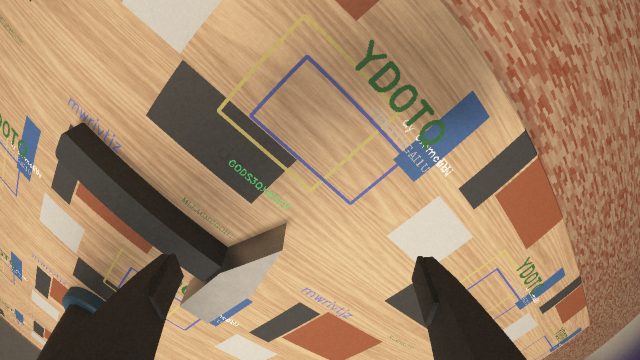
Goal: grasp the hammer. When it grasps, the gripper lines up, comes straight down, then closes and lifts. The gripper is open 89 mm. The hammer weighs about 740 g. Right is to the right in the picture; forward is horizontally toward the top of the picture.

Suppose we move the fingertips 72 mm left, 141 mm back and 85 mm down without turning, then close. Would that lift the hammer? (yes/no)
no
